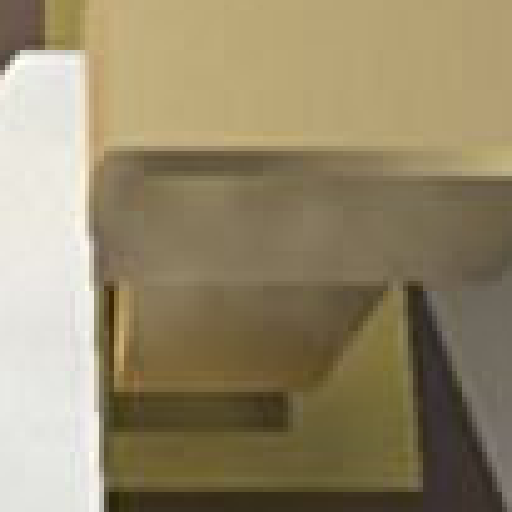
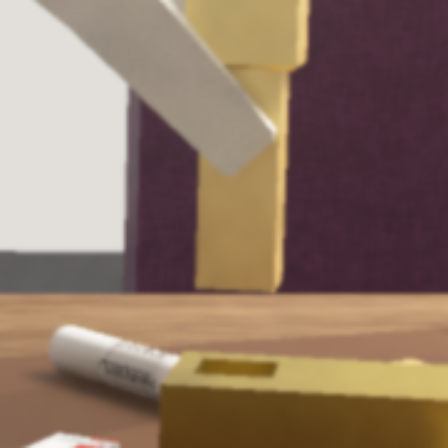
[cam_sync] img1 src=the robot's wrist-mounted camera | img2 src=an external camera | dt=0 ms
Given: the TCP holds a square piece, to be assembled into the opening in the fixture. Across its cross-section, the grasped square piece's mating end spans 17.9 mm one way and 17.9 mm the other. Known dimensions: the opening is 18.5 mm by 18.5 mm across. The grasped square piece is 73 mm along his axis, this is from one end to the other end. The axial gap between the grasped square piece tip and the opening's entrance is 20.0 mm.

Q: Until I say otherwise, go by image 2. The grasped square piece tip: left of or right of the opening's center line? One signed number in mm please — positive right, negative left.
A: -0.1

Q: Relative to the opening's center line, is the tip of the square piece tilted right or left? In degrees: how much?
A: 0°

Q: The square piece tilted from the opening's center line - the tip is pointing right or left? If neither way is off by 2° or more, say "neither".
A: neither
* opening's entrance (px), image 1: (197, 340)
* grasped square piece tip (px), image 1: (212, 292)
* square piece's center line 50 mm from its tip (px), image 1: (277, 94)
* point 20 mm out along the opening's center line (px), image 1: (212, 291)
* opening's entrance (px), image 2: (237, 367)
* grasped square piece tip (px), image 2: (239, 283)
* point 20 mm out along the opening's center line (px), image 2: (239, 283)
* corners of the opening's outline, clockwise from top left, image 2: (202, 358), (279, 362), (272, 378), (192, 373)
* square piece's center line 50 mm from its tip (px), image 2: (246, 66)
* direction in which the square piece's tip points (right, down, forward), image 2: [-0.04, 0.98, 0.19]
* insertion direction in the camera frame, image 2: [-0.04, 0.98, 0.19]
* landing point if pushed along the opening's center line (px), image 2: (236, 367)
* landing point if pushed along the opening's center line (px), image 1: (197, 341)
